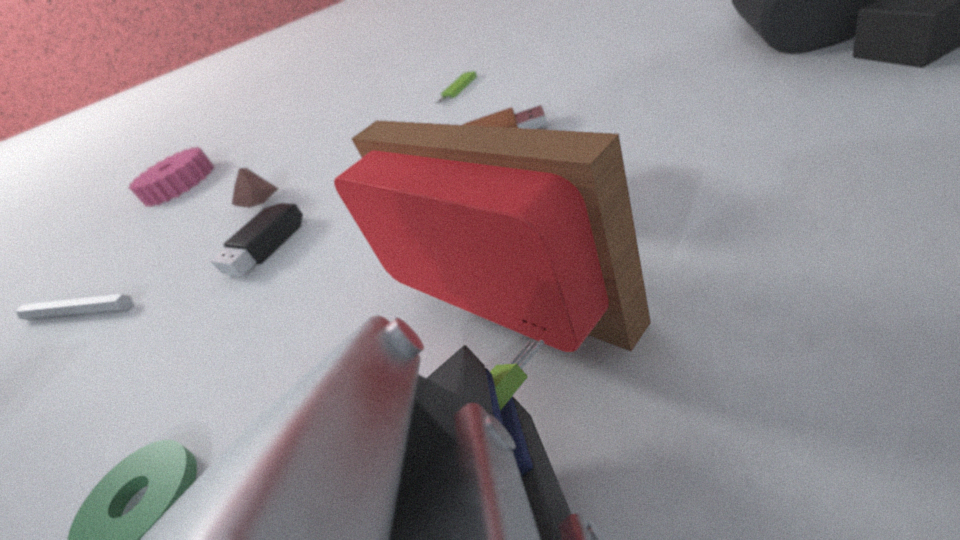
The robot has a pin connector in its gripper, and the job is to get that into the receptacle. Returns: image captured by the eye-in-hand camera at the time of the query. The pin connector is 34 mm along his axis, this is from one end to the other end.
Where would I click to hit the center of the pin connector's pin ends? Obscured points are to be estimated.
[536, 342]
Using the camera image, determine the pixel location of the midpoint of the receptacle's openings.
[534, 325]
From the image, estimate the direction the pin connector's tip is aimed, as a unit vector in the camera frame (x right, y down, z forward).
[0.65, -0.63, 0.42]
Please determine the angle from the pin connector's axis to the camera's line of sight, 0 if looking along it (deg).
67
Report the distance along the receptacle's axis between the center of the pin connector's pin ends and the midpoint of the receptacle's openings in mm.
4 mm
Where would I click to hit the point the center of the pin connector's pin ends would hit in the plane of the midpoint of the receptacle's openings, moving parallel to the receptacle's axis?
[545, 329]
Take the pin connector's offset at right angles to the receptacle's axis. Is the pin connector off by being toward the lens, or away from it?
Toward the lens, 2 mm.
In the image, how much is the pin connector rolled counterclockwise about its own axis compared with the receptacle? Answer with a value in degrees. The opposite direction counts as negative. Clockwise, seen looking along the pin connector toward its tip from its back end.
34
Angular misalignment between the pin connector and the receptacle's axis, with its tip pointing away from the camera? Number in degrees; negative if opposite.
-1
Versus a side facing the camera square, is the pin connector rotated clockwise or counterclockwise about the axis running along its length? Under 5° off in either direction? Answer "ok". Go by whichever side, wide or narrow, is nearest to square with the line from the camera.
Clockwise
